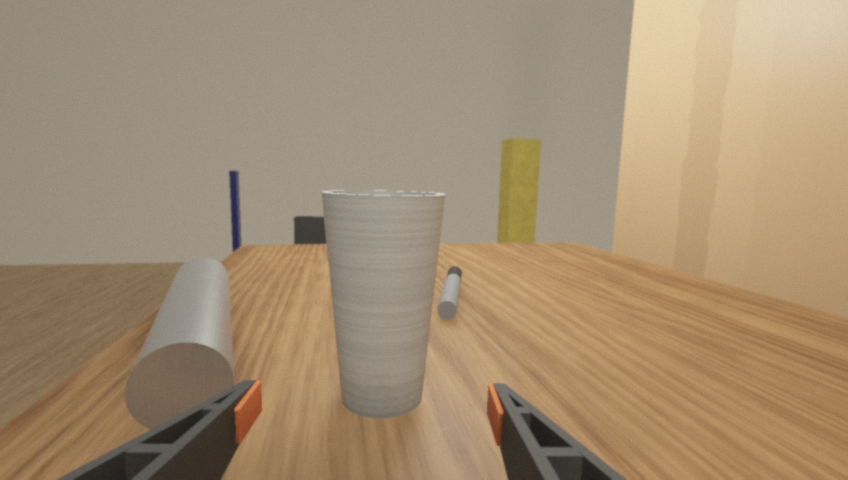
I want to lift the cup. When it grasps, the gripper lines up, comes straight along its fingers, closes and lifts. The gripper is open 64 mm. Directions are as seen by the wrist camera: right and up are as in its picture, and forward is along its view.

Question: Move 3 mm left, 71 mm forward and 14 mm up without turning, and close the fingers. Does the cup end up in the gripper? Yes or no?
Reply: No

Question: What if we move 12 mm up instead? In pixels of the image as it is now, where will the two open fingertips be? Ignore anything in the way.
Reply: [262, 352] and [487, 355]

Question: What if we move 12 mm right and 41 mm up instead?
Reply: [305, 250] and [529, 254]
